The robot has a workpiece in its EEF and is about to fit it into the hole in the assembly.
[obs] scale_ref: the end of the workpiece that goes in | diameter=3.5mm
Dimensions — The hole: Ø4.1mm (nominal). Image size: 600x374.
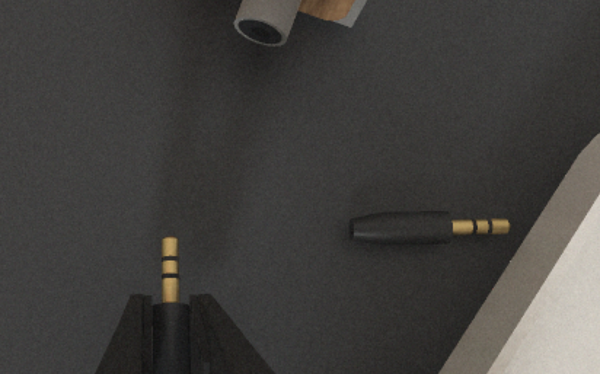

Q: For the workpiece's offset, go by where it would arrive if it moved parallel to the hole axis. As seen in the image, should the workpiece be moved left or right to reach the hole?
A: Right
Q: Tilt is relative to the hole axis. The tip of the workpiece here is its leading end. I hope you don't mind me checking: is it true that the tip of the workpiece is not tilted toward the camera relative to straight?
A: Yes
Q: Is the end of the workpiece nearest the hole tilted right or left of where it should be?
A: left
